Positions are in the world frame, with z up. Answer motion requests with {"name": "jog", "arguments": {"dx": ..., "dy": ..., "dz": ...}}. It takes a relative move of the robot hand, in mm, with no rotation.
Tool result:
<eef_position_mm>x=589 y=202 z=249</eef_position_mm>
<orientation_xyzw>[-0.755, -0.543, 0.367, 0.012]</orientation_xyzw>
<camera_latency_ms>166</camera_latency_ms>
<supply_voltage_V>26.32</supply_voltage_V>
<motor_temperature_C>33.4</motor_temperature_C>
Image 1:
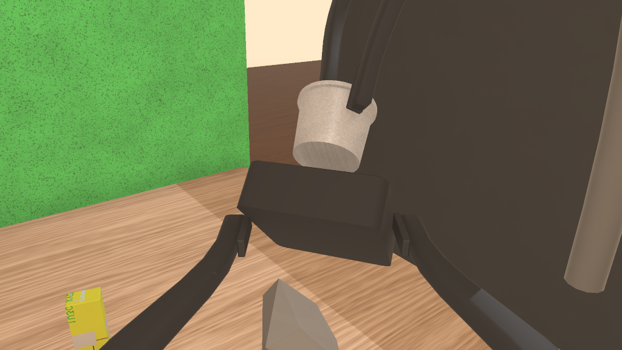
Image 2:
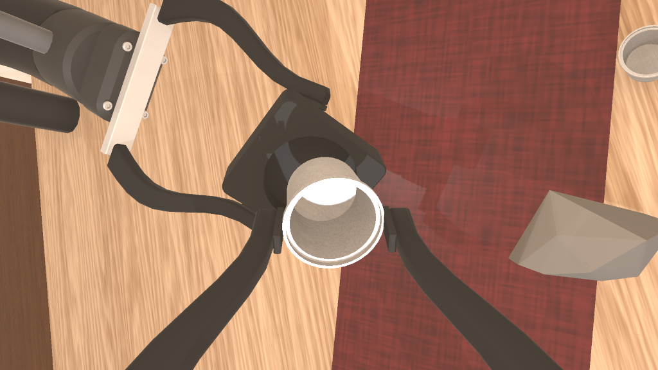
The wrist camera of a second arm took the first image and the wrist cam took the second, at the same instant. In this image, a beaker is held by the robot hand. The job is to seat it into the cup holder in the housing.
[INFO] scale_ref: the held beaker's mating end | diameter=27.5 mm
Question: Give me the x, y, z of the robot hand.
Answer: x=589 y=202 z=249

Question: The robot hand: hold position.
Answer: {"name": "jog", "arguments": {"dx": 0, "dy": 0, "dz": 0}}
